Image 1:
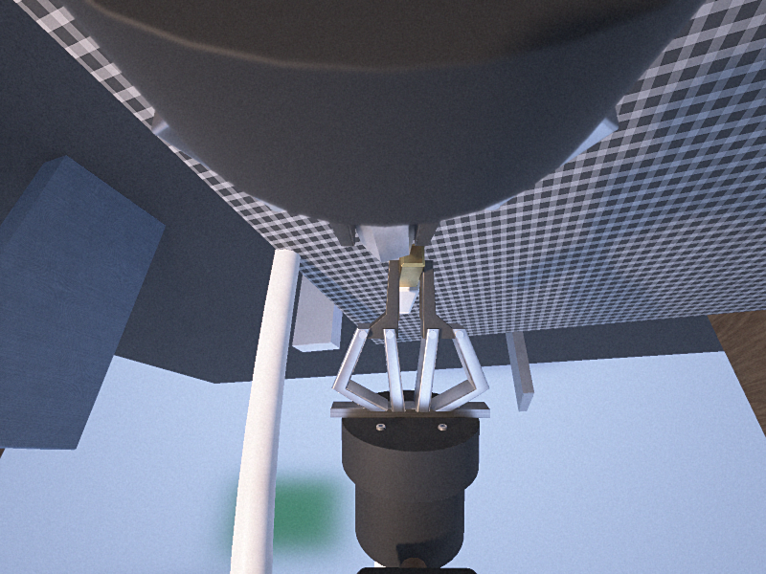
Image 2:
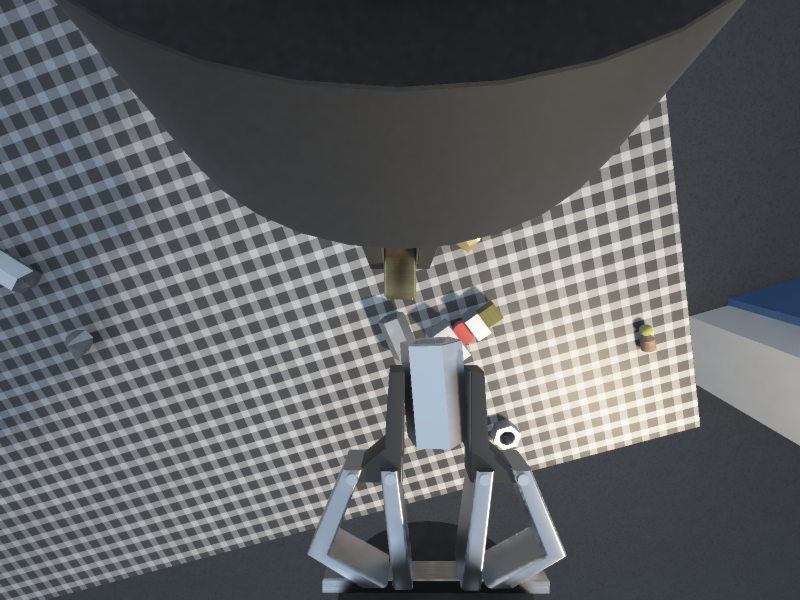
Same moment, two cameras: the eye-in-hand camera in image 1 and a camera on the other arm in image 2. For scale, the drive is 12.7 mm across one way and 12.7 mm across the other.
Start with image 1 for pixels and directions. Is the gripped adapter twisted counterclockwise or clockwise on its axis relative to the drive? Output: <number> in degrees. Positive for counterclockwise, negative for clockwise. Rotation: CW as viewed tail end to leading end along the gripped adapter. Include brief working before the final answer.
Across its leading end, its midline runs from (363, 244) to (414, 229)
Matched to the drive, that would run from (362, 237) to (415, 236)
So it's rolled about 15° counterclockwise
Final answer: 15
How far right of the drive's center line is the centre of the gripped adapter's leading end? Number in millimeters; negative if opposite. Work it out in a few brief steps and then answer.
Leading end at (388, 236), drive at (412, 254)
Gap along the axis ≈ 17.7 mm
Pushed straight on, it lands at (388, 249)
Its miss has a component of 24.7 px left
Scale that way ≈ 1.9 px/mm
Offset = 24.7 / 1.9 = 13.0 mm
Final answer: -13.0
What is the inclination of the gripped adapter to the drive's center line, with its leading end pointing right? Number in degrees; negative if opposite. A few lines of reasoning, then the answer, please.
Leading end at (388, 236)
10 mm back along its center line: (387, 228)
If it were straight, that would be at (389, 228)
The difference has a component of 1.8 px left
At about 2.24 px/mm, that's 1.8 / 2.24 = 0.8 mm
Its tail end leans asin(0.8 / 10) = 5° that way, so its leading end points right
Final answer: 5
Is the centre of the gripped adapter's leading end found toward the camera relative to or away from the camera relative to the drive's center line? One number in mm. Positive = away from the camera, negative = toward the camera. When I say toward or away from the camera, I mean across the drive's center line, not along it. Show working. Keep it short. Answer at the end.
Image 1: leading end at (388, 236), drive at (412, 254)
Image 2: leading end at (430, 341), drive at (399, 299)
Let g be the gap along the axis, d the offset away from image 1's camera, and s the offset to the right in image 1
s ≈ -13.0 mm
In image 1 it looks 5.5 mm out along the axis: 0.34 g + 0.93 d + 0.1 s = 5.5
In image 2 it looks 17.7 mm out along the axis: 1.0 g - 0.01 d = 17.7
Solving: g = 17.7 mm, d = 0.8 mm
Final answer: 0.8
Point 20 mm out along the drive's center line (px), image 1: (416, 239)
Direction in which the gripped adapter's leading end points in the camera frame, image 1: [0.09, 0.24, 0.97]
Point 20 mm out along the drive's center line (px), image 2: (399, 347)
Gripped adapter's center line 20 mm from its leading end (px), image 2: (433, 387)
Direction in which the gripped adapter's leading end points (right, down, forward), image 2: [-0.08, -1.00, -0.02]
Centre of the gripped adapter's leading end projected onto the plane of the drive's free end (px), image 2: (430, 299)
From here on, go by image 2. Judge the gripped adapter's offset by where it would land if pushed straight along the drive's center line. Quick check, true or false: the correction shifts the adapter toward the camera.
True
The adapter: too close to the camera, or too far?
Too far
